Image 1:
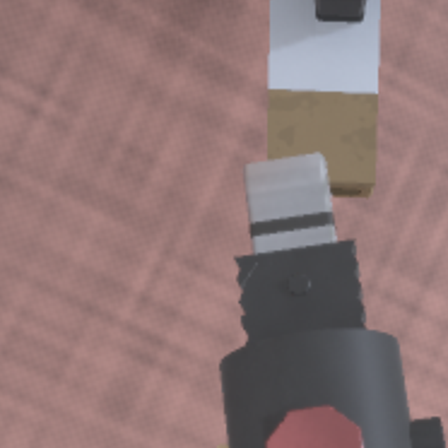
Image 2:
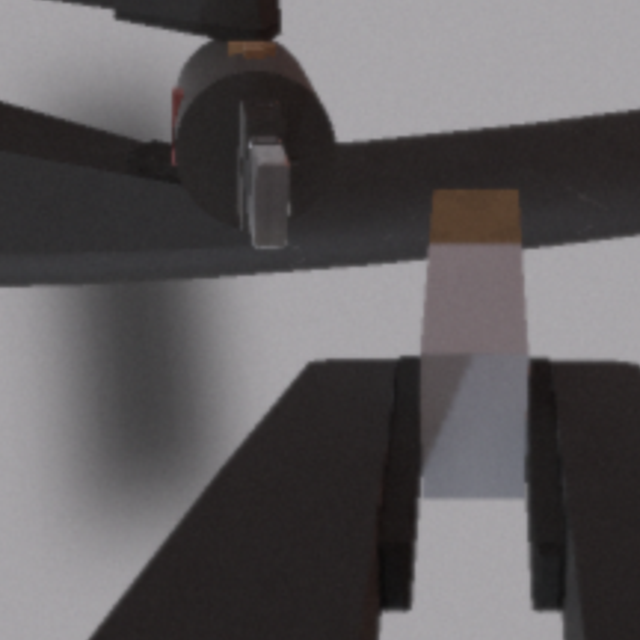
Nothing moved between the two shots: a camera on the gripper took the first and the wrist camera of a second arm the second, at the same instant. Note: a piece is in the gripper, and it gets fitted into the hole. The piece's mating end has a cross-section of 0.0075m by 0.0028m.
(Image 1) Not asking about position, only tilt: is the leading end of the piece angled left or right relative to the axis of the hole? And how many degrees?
left, 8.5 degrees
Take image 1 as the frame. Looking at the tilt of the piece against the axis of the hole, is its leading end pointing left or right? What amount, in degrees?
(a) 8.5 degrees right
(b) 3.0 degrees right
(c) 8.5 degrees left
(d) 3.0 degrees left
c
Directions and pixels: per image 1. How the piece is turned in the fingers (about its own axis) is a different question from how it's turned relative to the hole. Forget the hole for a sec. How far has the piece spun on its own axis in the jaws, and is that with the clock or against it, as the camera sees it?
4.3 degrees against the clock
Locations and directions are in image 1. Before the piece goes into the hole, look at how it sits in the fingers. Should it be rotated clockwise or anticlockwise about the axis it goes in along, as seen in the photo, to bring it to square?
It should be rotated clockwise.
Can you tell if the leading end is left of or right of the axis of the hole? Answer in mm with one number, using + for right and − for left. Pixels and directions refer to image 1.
-3.7
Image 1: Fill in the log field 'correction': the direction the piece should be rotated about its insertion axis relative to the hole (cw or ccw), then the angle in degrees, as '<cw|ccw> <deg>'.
cw 4.9
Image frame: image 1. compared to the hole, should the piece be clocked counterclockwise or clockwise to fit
clockwise
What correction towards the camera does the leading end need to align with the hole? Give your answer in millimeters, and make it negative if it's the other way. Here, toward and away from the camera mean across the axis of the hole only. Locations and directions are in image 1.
-16.5
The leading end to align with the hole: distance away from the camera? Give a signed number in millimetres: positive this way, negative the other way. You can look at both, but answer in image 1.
16.5
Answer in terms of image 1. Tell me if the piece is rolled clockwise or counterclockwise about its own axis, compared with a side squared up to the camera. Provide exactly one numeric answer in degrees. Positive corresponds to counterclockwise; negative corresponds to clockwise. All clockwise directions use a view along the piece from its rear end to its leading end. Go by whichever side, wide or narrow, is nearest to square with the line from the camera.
4.1
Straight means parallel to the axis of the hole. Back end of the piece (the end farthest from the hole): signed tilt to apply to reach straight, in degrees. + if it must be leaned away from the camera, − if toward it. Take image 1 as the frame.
14.2°
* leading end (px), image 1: (284, 164)
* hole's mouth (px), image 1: (321, 191)
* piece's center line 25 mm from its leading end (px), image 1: (320, 434)
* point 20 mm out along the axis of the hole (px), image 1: (316, 376)
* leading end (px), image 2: (271, 206)
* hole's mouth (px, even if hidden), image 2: (475, 250)
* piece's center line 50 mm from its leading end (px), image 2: (239, 86)
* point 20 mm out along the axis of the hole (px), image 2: (476, 152)
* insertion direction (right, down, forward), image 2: [0.02, 0.43, -0.90]
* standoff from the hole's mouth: 1.0 mm
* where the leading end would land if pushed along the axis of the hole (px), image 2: (269, 211)
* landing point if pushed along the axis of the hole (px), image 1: (284, 153)
